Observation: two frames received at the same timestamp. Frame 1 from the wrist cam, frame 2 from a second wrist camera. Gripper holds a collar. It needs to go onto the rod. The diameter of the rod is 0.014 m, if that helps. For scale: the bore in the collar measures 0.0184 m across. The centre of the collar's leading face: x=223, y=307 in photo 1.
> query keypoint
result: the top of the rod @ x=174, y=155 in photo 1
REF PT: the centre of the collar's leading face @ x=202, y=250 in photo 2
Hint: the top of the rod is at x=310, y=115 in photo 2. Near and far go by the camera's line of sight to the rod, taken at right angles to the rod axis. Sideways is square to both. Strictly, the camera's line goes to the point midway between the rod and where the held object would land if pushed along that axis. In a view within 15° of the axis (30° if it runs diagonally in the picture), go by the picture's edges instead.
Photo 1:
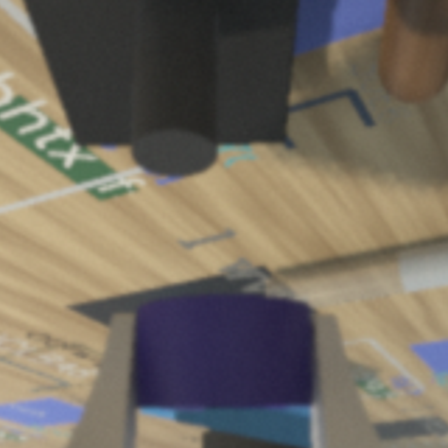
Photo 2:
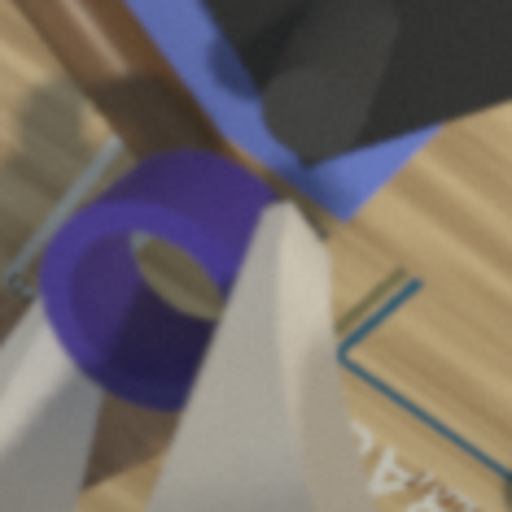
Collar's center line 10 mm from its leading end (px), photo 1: x=224, y=375
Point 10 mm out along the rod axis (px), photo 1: x=173, y=211
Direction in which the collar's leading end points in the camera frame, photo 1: [-0.01, -0.99, 0.14]
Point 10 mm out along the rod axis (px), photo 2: x=292, y=155
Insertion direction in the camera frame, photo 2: [0.19, -0.53, 0.83]
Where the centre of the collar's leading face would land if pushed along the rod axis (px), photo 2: x=262, y=133
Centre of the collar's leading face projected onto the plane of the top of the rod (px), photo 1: x=223, y=153

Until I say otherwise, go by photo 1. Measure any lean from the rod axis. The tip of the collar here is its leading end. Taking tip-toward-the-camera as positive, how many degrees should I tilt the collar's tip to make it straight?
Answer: -12 degrees

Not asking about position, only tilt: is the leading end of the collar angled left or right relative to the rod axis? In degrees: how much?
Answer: Left, 1°

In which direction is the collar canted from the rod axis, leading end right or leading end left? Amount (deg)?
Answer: Left, 1°

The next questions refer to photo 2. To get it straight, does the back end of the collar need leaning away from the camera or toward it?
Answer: Away from the camera

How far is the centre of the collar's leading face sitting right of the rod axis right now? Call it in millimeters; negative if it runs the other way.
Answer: -4.8

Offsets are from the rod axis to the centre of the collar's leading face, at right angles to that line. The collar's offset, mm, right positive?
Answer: -4.8 mm
